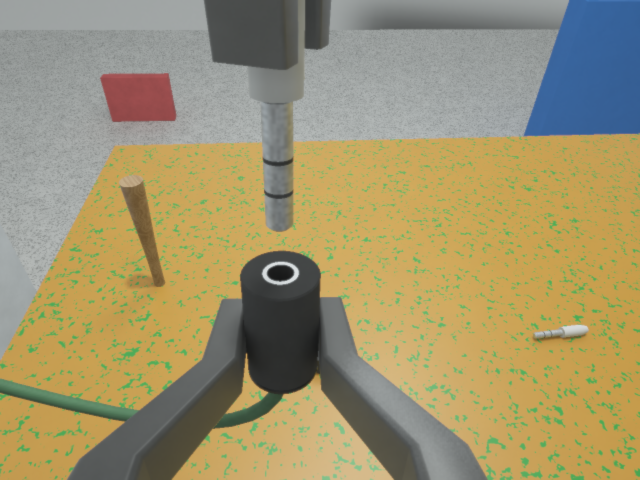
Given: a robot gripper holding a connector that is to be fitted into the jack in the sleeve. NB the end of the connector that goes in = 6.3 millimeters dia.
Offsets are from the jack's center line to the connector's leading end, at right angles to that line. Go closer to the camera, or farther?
Closer.
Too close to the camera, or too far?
Too far.
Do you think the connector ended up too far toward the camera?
No
